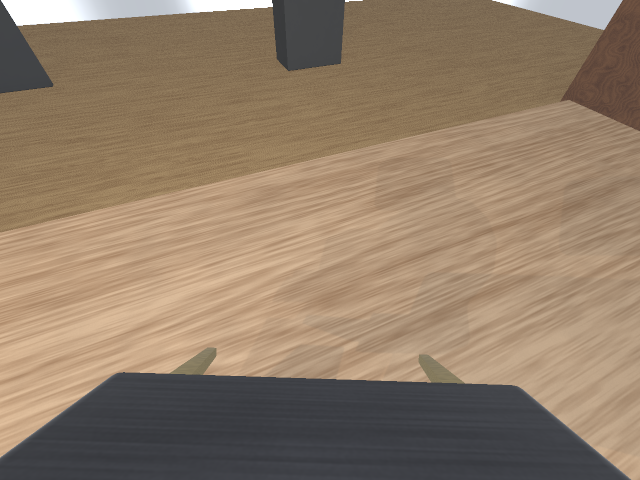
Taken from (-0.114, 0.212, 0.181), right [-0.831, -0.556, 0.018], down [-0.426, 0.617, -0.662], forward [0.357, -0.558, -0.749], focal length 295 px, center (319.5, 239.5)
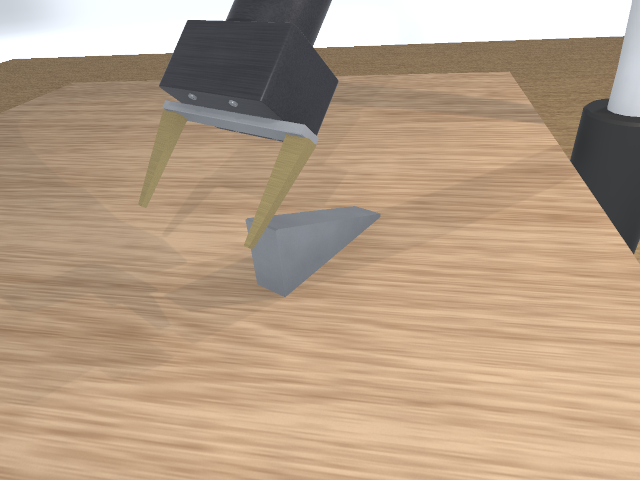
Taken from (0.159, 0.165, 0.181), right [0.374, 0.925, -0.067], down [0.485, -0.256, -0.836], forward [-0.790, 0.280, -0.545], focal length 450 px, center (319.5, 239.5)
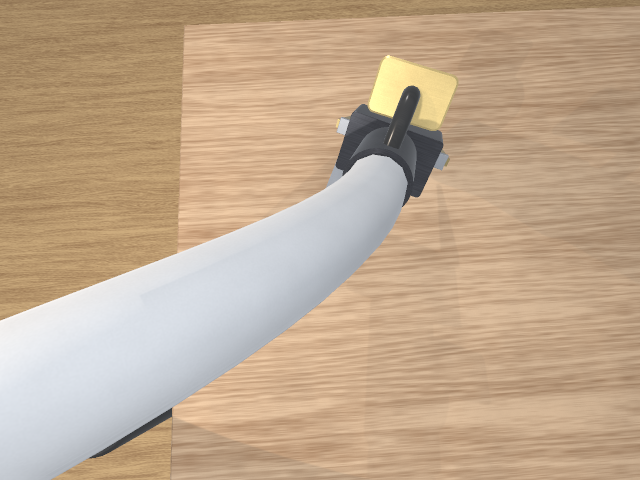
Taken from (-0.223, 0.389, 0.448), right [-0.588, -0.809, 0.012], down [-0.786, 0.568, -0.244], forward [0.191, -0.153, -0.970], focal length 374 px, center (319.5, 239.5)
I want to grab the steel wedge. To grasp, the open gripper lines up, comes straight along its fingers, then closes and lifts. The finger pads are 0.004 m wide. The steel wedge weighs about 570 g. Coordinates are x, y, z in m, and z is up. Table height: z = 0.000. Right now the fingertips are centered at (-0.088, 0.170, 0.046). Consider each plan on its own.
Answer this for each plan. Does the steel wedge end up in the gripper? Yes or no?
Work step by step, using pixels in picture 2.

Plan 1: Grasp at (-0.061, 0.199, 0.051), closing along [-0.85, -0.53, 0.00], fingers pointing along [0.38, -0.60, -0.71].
Open fingertips: (192, 208) and (311, 251)
Their height above the table: 0.051 m
Way in: clear.
Between the pads: nothing. They close 0.005 m to the side of it.
Answer: No

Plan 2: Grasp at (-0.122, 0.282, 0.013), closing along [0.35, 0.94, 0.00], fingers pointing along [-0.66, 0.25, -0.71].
Open fingertips: (280, 210) and (399, 201)
Their height above the table: 0.013 m
Way in: the body of the gripper hits the steel wedge at (277, 222).
Answer: No

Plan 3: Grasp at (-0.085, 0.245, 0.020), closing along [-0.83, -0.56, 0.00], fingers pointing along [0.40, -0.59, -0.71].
Open fingertips: (259, 217) and (372, 251)
Their height above the table: 0.020 m
Way in: clear.
The fingers overlap it by 0.013 m from their tips.
Width at the pads: 0.024 m
Once gripped, the pads press on it head-on.
Weight: about 570 g
Center of mass: (308, 239)
The pads can hold that.
Answer: Yes
